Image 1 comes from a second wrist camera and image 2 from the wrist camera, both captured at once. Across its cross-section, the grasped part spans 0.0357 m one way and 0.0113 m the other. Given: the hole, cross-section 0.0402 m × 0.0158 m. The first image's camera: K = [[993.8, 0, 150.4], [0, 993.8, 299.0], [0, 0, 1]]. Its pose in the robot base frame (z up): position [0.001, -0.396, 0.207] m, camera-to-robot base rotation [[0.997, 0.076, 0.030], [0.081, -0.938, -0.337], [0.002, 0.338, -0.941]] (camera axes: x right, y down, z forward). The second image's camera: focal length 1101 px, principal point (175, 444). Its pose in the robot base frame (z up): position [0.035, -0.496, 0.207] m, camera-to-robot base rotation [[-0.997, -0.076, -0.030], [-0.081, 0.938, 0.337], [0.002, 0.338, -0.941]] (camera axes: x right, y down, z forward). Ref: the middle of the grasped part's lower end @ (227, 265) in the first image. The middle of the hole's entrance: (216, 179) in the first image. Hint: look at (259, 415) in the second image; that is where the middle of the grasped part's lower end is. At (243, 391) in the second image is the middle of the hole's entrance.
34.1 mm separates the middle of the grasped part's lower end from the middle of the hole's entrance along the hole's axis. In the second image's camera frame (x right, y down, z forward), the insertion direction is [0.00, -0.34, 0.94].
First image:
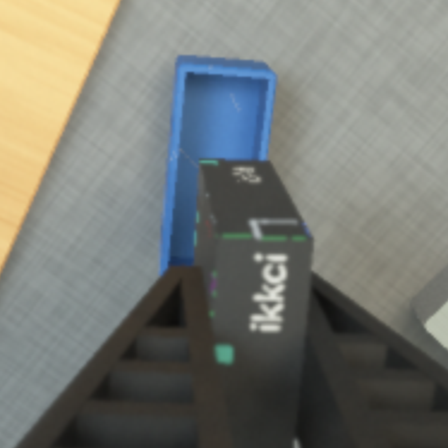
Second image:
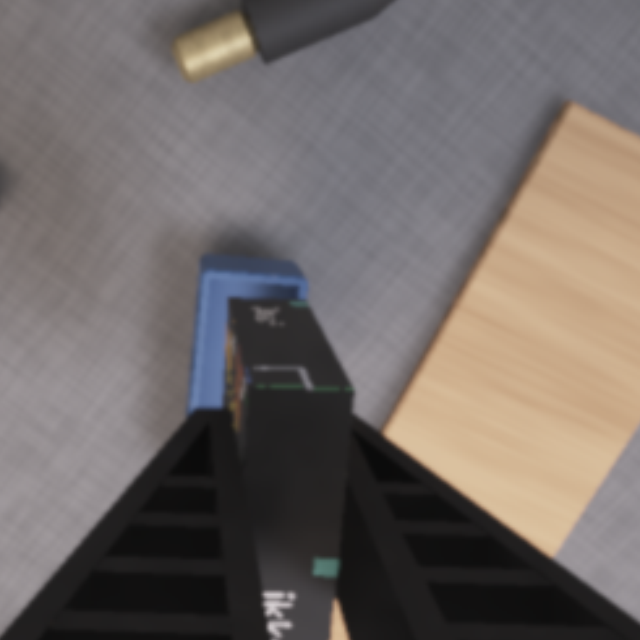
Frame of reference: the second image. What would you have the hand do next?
Roll the grasped part 2.5° clockwise, as seen from its rear end. Shift the grasped part 2 mm left and 6 mm away from the camera. Then push it straight in.

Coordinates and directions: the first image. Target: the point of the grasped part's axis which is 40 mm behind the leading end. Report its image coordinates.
(251, 361)

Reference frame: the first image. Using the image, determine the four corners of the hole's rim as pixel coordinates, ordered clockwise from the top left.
(185, 71), (269, 78), (245, 280), (167, 274)

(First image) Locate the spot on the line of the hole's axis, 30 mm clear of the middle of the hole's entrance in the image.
(227, 220)

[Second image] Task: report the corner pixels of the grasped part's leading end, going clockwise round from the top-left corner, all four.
(227, 296), (306, 299), (288, 525), (215, 523)

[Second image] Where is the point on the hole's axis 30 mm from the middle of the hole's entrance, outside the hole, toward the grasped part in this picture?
(254, 447)

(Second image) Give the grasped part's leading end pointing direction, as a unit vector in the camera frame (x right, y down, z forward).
[0.00, -0.34, 0.94]

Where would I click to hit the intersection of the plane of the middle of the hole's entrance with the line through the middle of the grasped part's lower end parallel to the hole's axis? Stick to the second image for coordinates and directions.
(245, 355)

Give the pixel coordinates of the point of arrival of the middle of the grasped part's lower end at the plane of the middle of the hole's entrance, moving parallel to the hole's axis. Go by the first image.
(214, 212)
